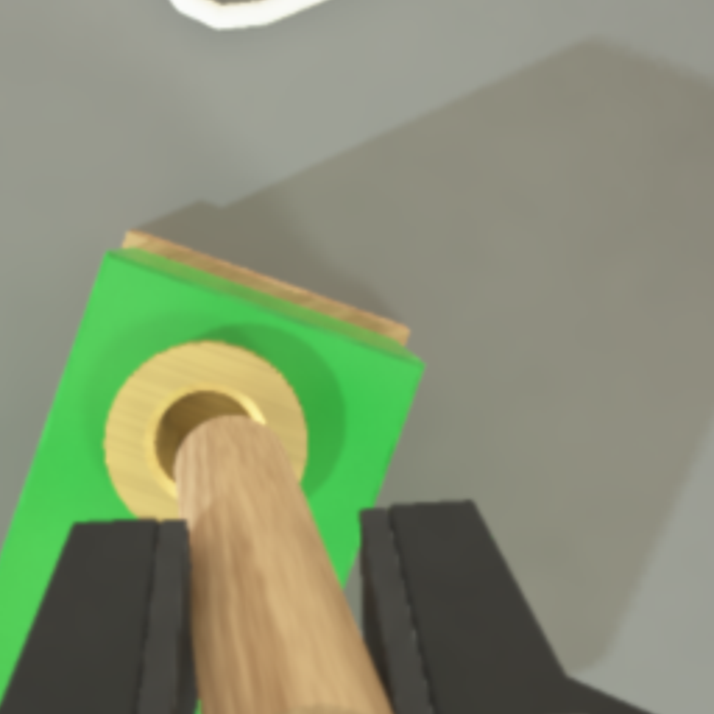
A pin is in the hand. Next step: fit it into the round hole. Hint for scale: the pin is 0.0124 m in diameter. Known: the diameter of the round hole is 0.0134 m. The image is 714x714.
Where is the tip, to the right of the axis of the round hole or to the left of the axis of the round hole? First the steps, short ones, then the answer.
Tip at [232, 470], round hole at [206, 444]
Gap along the axis ≈ 23.9 mm
Pushed straight in, it lands at [235, 434]
Its miss has a component of 29.7 px to the right
Scale that way ≈ 7.91 px/mm
Offset = 29.7 / 7.91 = 3.8 mm
Answer: right
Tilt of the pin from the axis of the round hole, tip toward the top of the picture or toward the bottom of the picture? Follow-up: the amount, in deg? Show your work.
Tip at [232, 470]
50 mm back along its center line: [288, 698]
If it were straight, that would be at [216, 611]
The difference has a component of 90.6 px toward the bottom of the picture
At about 14.33 px/mm, that's 90.6 / 14.33 = 6.3 mm
Its back end leans asin(6.3 / 50) = 7° that way, so its tip points toward the top of the picture
Answer: up, 7 deg
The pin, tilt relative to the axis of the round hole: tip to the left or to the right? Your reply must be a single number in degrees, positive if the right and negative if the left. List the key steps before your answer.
Tip at [232, 470]
50 mm back along its center line: [288, 698]
If it were straight, that would be at [216, 611]
The difference has a component of 72.1 px to the right
At about 14.63 px/mm, that's 72.1 / 14.63 = 4.9 mm
Its back end leans asin(4.9 / 50) = 6° that way, so its tip points to the left
Answer: -6
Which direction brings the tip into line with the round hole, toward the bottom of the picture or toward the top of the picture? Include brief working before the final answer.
Tip at [232, 470], round hole at [206, 444]
Gap along the axis ≈ 23.9 mm
Pushed straight in, it lands at [235, 434]
Its miss has a component of 9.2 px toward the top of the picture
Scale that way ≈ 7.83 px/mm
Offset = 9.2 / 7.83 = 1.2 mm
Answer: down
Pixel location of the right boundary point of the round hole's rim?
[259, 443]
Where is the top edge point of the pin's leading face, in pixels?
[232, 415]
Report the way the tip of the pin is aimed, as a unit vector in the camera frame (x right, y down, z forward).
[-0.12, -0.19, 0.97]
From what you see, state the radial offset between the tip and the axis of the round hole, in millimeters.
3.9 mm
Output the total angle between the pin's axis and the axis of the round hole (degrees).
9 deg
